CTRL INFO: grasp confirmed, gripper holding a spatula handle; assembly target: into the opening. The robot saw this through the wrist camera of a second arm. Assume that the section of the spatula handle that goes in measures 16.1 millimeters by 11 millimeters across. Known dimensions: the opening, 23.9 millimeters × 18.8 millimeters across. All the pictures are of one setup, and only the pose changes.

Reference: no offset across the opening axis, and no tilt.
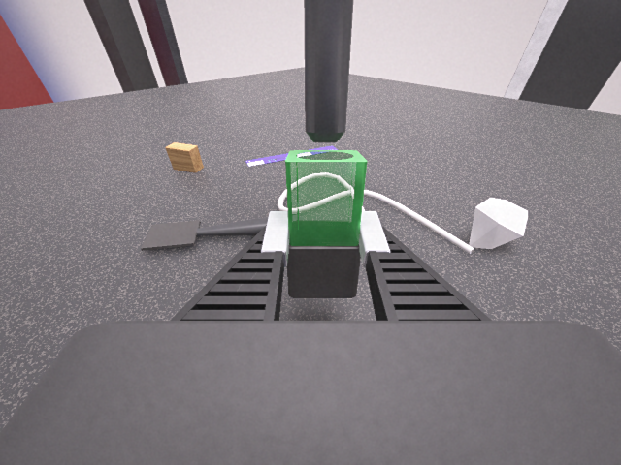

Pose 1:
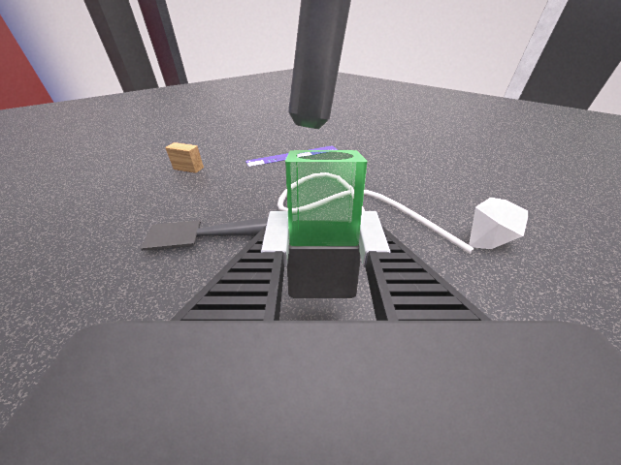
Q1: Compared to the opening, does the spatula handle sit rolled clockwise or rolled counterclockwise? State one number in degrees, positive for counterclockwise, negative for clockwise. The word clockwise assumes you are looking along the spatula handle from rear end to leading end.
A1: -1
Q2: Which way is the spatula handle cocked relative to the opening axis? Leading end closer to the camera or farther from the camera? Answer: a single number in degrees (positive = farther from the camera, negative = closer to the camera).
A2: 0

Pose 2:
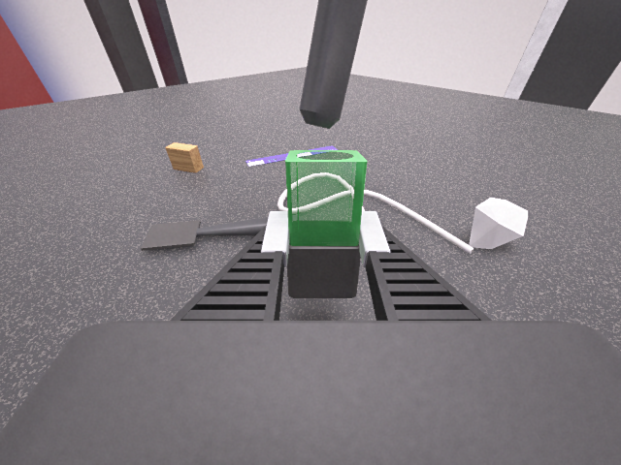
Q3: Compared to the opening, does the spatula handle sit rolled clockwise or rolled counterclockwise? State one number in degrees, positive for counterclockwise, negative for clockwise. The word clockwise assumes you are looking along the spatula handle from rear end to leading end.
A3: 25
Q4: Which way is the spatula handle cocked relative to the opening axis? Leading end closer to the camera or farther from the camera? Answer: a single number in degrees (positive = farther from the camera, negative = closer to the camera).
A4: -6

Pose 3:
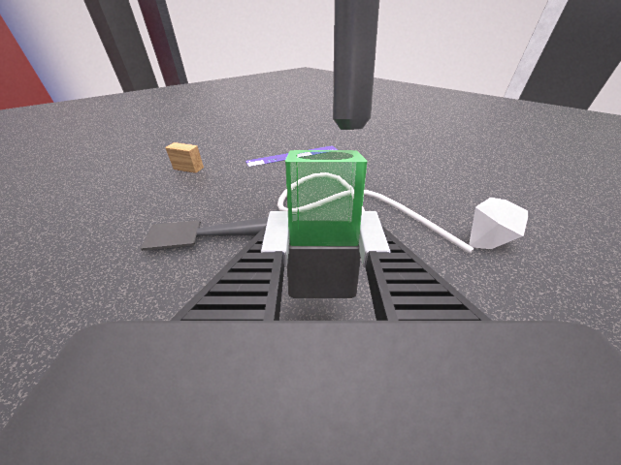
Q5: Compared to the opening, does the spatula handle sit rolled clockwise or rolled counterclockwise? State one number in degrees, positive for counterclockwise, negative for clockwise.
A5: 24
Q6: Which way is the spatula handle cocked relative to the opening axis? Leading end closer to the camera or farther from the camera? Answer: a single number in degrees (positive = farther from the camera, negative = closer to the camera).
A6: -1
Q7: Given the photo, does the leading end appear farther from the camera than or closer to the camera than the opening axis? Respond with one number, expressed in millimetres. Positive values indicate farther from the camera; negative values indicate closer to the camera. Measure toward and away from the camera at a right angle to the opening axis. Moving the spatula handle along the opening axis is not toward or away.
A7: 6.6

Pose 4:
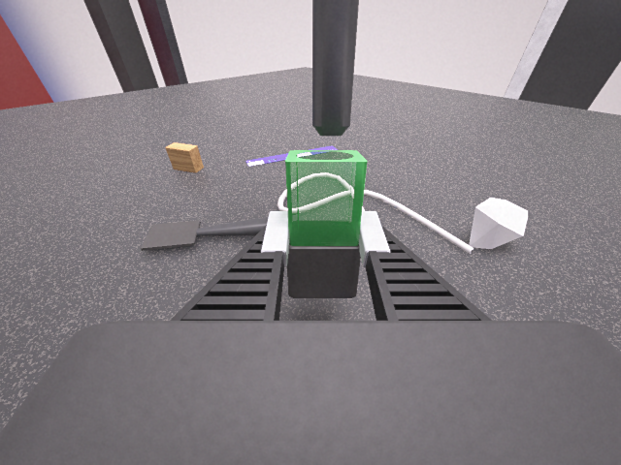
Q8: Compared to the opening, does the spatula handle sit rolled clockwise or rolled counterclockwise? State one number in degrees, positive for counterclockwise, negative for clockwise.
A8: 0
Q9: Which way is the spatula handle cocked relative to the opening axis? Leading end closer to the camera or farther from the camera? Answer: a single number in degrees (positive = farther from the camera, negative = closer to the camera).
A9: 1

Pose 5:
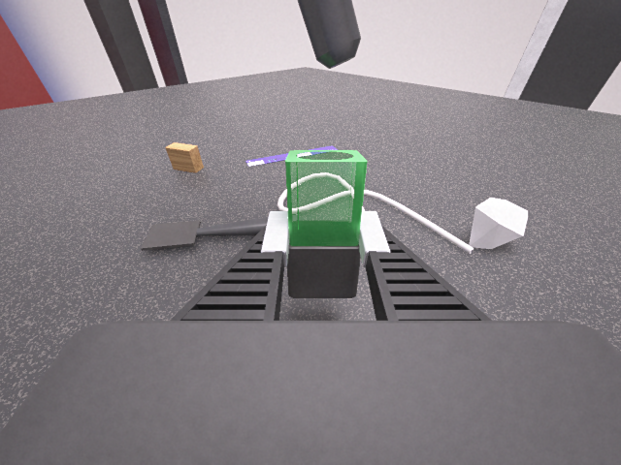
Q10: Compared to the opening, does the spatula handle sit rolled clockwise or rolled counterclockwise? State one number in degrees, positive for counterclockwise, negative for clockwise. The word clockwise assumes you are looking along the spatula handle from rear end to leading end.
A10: 4

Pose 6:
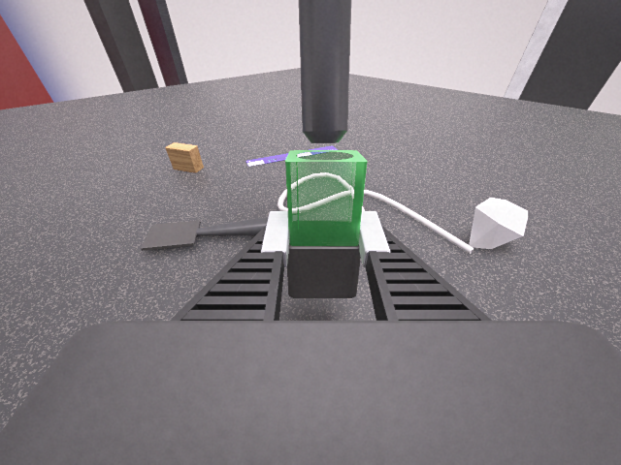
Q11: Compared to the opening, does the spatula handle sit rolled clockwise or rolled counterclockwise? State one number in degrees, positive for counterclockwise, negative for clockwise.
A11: -2
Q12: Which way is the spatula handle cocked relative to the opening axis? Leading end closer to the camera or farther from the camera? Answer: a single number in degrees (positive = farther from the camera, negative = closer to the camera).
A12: -7

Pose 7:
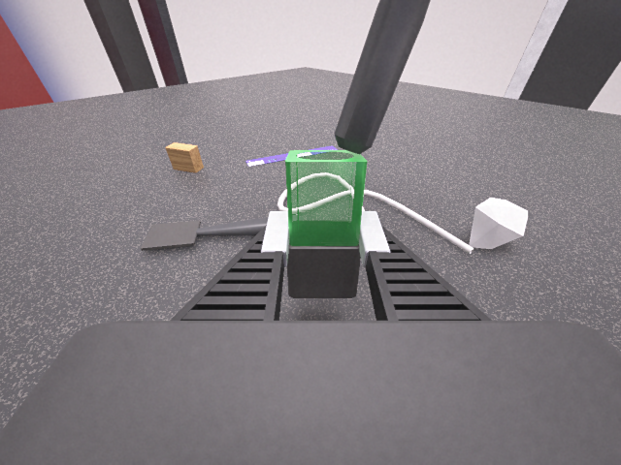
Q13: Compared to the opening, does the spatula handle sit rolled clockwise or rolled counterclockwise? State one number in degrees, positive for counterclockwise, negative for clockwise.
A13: -1
